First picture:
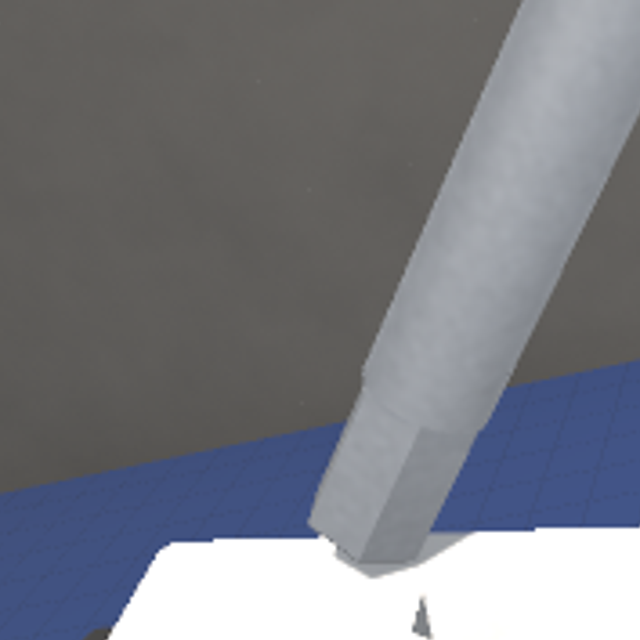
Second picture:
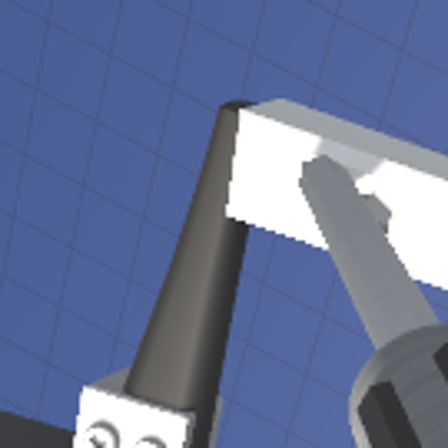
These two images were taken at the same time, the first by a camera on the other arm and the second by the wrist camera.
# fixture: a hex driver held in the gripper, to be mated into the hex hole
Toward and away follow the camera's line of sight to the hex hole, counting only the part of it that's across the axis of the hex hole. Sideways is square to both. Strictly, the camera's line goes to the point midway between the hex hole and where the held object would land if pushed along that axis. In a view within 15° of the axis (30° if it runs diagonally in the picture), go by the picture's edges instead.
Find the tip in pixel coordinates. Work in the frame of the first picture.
(363, 530)
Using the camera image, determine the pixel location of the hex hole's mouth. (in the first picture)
(473, 599)
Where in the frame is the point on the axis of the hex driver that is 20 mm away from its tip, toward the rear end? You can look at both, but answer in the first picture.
(496, 242)
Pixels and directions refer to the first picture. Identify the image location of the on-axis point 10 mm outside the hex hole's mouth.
(449, 451)
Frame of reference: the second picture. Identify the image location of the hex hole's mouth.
(367, 215)
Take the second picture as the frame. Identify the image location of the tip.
(322, 177)
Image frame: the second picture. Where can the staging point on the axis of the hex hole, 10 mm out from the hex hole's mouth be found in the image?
(341, 229)
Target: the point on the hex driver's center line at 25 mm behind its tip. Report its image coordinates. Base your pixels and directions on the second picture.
(348, 225)
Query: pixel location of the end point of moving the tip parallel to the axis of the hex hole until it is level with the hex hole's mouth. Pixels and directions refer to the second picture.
(328, 174)
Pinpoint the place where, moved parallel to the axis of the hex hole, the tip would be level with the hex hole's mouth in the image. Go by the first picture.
(369, 558)
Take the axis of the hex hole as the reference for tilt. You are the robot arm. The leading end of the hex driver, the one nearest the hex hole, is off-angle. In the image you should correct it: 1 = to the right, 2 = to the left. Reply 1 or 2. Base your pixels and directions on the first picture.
1
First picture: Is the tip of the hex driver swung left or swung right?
It's swung left.
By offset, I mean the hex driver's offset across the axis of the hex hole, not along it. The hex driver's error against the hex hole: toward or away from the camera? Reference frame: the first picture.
Away
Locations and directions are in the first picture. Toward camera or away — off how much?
6.0 mm away from the camera.
